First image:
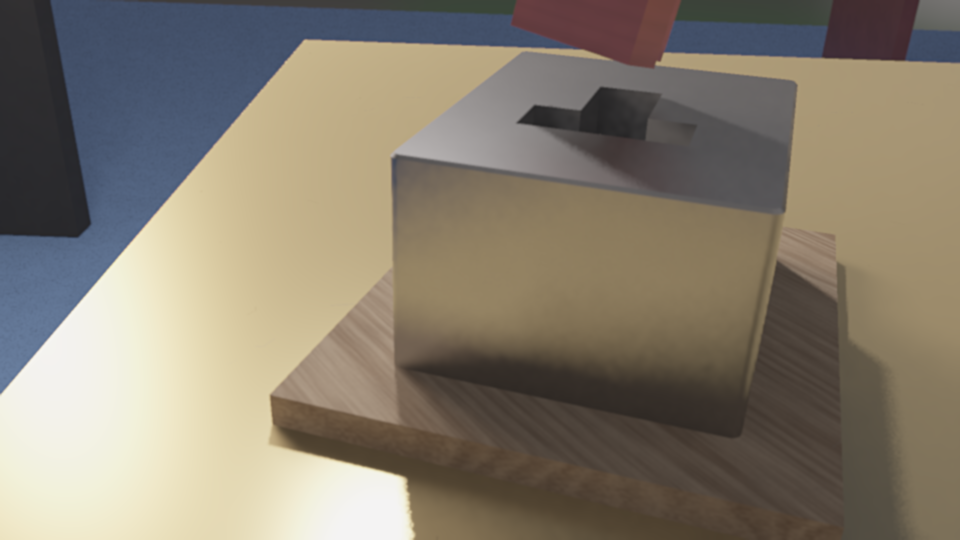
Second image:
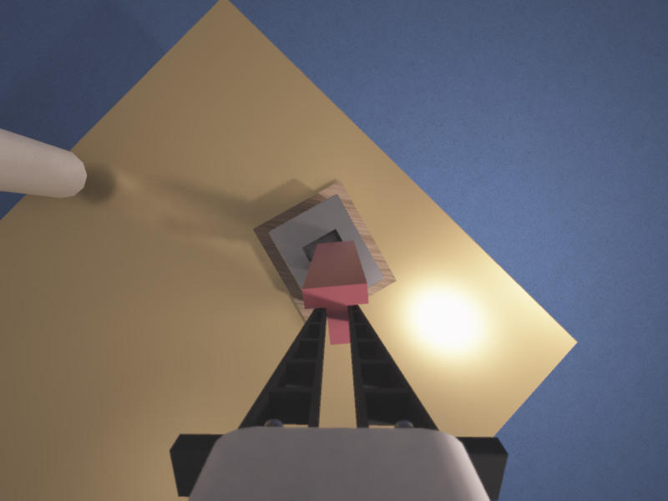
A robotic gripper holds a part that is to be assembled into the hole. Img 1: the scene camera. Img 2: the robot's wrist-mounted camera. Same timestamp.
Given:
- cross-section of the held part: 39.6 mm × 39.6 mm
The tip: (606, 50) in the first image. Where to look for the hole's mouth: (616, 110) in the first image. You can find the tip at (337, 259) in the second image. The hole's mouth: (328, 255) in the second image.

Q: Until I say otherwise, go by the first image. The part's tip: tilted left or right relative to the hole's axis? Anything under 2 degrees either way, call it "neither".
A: Left

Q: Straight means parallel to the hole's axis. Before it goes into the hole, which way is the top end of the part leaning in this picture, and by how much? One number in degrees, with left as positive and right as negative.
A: -12°

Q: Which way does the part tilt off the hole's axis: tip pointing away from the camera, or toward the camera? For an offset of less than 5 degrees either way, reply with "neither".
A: Toward

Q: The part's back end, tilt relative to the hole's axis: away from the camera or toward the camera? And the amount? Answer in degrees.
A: 9 degrees away

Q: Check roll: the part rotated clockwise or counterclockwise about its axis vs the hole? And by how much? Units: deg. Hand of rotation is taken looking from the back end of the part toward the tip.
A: 24 degrees clockwise

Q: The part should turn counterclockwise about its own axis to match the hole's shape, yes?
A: Yes

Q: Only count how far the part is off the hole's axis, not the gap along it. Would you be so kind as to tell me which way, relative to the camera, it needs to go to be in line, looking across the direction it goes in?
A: Toward the camera

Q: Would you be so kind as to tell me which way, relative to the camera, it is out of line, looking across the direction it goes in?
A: Away from the camera
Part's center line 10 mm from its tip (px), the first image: (617, 14)
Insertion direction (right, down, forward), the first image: [-0.03, 0.89, 0.46]
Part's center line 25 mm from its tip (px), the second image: (337, 266)
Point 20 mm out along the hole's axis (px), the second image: (329, 255)
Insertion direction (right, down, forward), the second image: [-0.06, -0.01, 1.00]
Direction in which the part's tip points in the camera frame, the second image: [0.01, -0.26, 0.97]
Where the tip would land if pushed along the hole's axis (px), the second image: (336, 259)
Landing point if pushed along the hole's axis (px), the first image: (602, 99)

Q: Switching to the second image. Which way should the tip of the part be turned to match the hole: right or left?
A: Left

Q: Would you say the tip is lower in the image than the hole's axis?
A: Yes

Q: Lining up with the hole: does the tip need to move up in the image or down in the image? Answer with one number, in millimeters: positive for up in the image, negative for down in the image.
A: 4.7
